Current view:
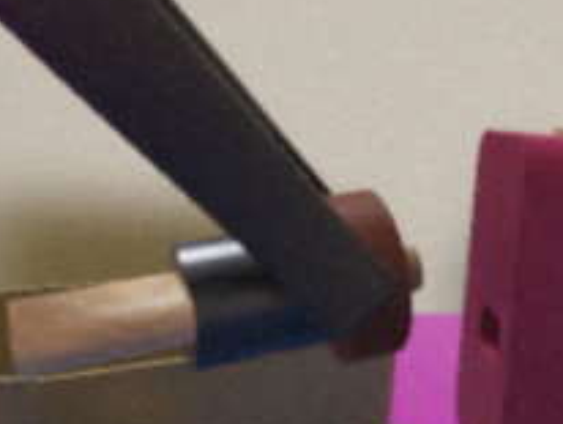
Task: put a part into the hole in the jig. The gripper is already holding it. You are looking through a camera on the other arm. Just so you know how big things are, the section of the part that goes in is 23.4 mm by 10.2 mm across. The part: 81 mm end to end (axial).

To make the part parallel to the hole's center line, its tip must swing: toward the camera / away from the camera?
Toward
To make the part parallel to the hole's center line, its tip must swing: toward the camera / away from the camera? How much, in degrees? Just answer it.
11.6° toward
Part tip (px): (406, 265)
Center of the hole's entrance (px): (489, 333)
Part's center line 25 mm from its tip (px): (298, 285)
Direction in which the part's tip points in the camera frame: [0.90, -0.13, 0.42]
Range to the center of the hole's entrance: 23.5 cm
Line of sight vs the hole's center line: 78.3°
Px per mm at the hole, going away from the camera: 0.9
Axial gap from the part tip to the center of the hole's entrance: 20.4 mm
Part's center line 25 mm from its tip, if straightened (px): (294, 258)
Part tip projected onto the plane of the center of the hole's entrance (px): (494, 270)
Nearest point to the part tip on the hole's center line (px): (401, 329)
